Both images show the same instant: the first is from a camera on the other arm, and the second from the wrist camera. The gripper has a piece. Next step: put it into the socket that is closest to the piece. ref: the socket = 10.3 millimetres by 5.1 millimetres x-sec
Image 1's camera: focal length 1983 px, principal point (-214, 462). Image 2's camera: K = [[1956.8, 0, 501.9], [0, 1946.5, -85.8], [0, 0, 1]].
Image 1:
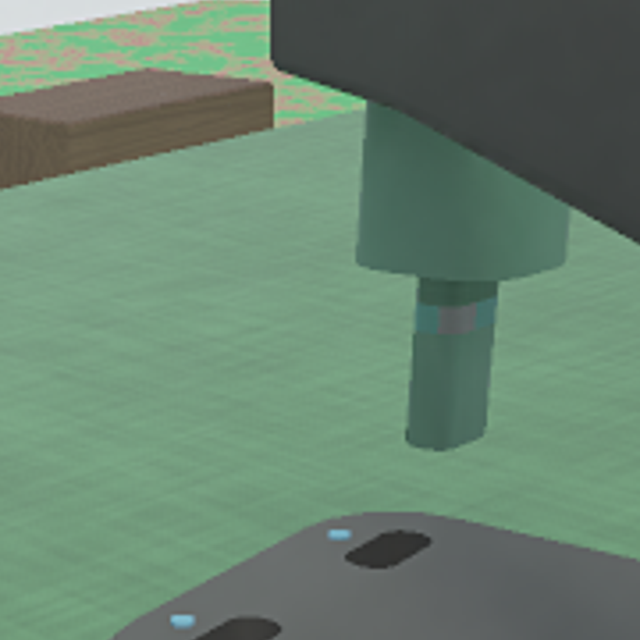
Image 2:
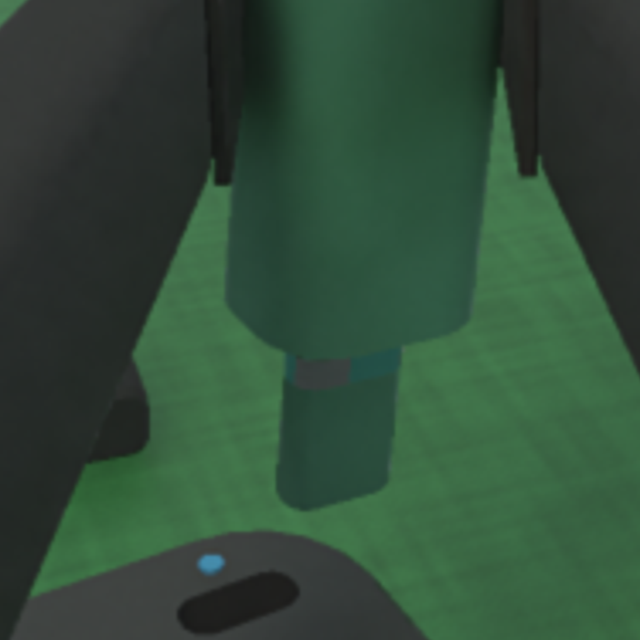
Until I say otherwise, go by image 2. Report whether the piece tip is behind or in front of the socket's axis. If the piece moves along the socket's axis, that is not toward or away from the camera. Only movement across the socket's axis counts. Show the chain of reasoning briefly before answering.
Image 2: tip at (332, 487), socket at (238, 602)
Image 1: tip at (445, 439), socket at (388, 549)
Let g be the gap along the axis, d the offset away from image 2's camera, and s the offset to the right in image 2
s ≈ 7.7 mm
In image 2 it looks 8.5 mm out along the axis: 0.78 g + 0.62 d - 0.02 s = 8.5
In image 1 it looks 4.9 mm across the axis (right is positive): -0.56 d + 0.83 s = 4.9
Solving: g = 9.0 mm, d = 2.7 mm
Final answer: behind

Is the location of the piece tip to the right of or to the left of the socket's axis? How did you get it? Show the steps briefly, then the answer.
Tip at (332, 487), socket at (238, 602)
Gap along the axis ≈ 8.8 mm
Pushed straight in, it lands at (332, 576)
Its miss has a component of 94.5 px to the right
Scale that way ≈ 12.21 px/mm
Offset = 94.5 / 12.21 = 7.7 mm
Final answer: right

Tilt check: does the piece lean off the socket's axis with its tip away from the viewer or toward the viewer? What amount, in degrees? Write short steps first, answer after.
Tip at (332, 487)
30 mm back along its center line: (361, 152)
If it were straight, that would be at (331, 158)
The difference has a component of 6.8 px away from the viewer
At about 5.77 px/mm, that's 6.8 / 5.77 = 1.2 mm
Its rear end leans asin(1.2 / 30) = 2° that way, so its tip points toward the viewer
Final answer: toward, 2°

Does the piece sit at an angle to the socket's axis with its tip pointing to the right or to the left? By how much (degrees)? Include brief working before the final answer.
Tip at (332, 487)
30 mm back along its center line: (361, 152)
If it were straight, that would be at (331, 158)
The difference has a component of 31.1 px to the right
At about 12.99 px/mm, that's 31.1 / 12.99 = 2.4 mm
Its rear end leans asin(2.4 / 30) = 5° that way, so its tip points to the left
Final answer: left, 5°
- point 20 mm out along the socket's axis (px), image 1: (394, 345)
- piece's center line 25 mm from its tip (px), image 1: (467, 176)
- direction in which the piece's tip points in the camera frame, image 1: [0.01, 0.96, 0.27]
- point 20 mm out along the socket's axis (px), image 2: (233, 392)
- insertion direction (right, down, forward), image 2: [-0.03, 0.94, 0.33]
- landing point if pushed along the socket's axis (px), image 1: (442, 525)

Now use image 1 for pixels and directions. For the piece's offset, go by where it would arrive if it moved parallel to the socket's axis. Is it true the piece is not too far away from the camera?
No

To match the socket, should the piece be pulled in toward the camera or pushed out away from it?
Pulled in
